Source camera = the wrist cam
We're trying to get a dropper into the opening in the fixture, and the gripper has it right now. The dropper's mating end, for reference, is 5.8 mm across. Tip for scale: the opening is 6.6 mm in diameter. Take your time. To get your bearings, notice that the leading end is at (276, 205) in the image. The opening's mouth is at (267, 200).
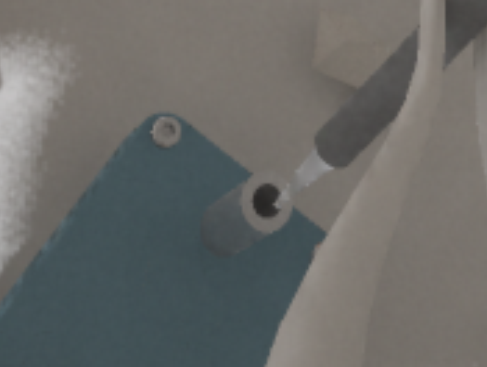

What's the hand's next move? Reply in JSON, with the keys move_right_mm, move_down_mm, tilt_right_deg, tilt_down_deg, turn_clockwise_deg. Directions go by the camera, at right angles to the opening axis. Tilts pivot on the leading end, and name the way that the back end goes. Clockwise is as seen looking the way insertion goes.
{"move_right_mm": -1.6, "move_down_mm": -0.9, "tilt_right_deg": -6, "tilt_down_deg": 18, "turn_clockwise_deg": 0}
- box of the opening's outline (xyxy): [252, 183, 282, 218]
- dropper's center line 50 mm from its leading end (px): (426, 51)
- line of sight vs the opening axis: 28°
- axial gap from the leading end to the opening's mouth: 1 mm
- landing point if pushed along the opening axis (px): (273, 206)
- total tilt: 19°
